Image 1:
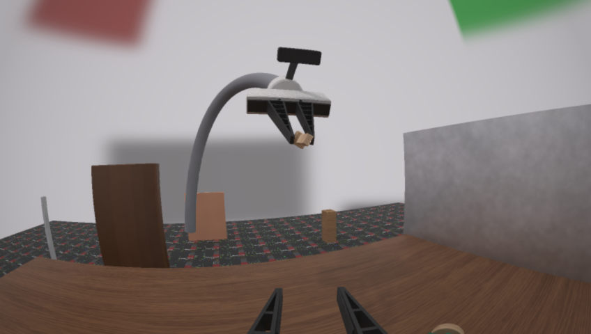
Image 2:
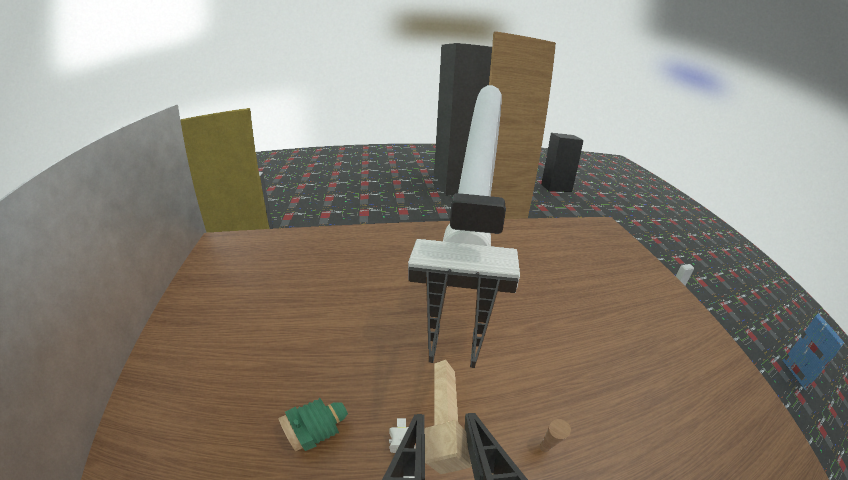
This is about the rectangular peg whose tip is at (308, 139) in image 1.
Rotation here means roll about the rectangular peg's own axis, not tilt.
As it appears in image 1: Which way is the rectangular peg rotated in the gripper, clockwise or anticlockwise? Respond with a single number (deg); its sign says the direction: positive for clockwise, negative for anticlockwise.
28.8
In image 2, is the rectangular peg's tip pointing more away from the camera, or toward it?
away
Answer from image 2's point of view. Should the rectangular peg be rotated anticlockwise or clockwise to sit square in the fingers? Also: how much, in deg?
clockwise, 28.8°
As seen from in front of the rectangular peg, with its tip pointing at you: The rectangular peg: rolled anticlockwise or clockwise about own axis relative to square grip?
clockwise
